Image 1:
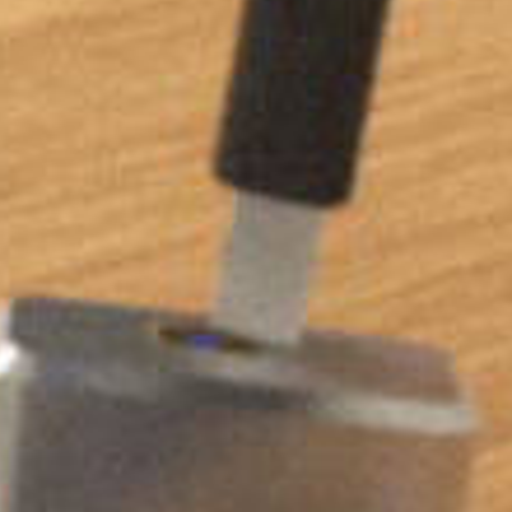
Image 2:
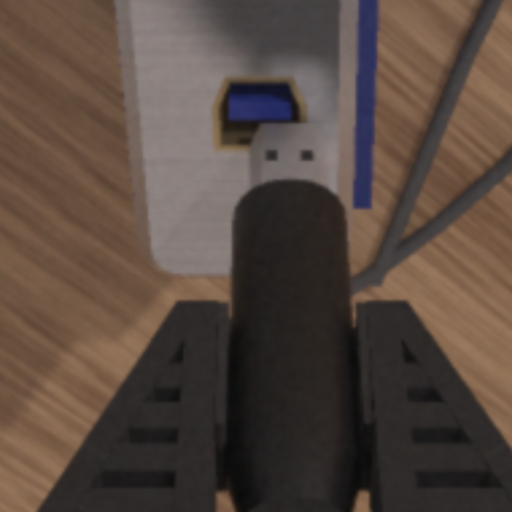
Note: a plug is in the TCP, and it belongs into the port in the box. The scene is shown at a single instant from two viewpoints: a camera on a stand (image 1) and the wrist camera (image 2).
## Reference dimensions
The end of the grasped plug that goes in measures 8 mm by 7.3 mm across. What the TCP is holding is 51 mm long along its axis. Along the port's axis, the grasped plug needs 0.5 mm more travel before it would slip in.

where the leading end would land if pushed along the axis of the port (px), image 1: [252, 335]
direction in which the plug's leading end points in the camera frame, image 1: [-0.21, 0.94, 0.27]
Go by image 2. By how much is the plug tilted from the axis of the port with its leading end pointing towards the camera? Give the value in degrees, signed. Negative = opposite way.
+3
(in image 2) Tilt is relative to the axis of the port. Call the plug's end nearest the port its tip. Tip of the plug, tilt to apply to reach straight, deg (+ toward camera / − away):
-3°
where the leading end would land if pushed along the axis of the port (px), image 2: [288, 148]
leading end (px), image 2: [288, 150]
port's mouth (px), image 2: [259, 114]
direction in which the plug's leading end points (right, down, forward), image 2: [0.00, -0.70, 0.72]
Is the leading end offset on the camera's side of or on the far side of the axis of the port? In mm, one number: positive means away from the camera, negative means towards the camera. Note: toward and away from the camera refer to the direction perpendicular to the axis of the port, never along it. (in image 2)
+3.9
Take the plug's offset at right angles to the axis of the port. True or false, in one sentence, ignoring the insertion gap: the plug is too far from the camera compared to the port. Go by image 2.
True, it is too far from the camera.
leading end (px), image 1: [253, 330]
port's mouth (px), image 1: [204, 338]
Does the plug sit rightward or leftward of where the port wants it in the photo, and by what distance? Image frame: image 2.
Rightward, 3.1 mm
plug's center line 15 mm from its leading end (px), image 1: [286, 155]
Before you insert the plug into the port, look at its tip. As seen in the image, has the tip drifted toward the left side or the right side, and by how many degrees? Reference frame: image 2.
The left side, 2 degrees
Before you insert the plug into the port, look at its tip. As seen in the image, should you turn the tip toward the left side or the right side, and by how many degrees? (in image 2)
The right side, 2 degrees
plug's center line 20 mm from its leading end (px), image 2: [290, 277]
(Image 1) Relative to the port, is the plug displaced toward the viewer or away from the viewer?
Away from the viewer
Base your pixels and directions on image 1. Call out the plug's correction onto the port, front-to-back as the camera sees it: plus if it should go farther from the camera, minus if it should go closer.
-3.1 mm
